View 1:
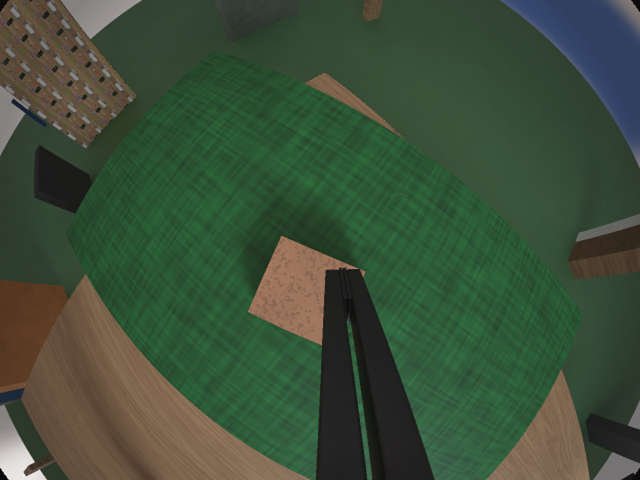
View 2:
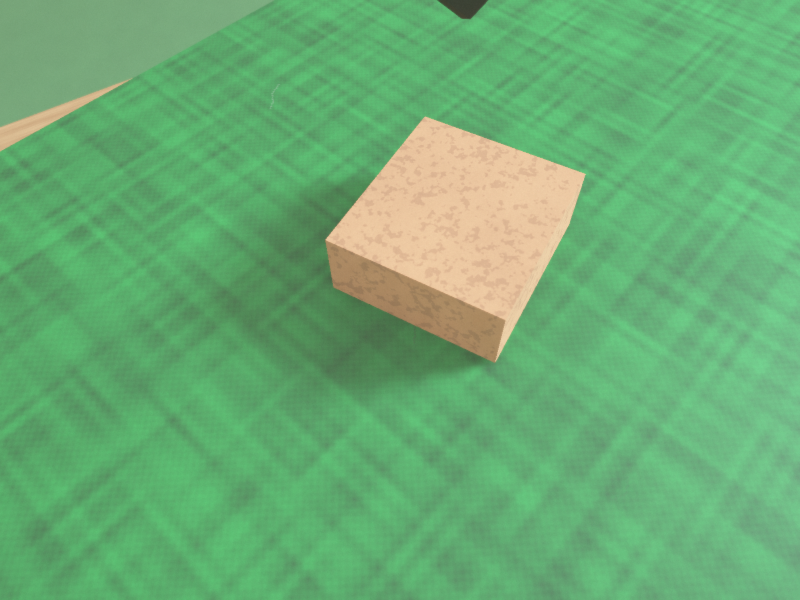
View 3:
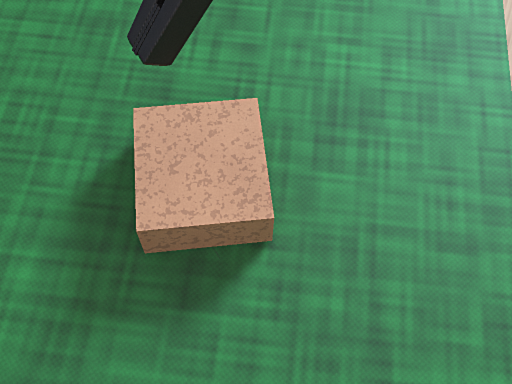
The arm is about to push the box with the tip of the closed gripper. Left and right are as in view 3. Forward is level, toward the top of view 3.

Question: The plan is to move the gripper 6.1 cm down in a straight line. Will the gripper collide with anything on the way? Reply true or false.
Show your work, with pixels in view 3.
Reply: Path of the gripper's tip: [147, 54] to [166, 143]
Height above the table: 7.9 cm to 1.8 cm
After 5.2 cm, a finger hits the box at [174, 131].
Answer: true
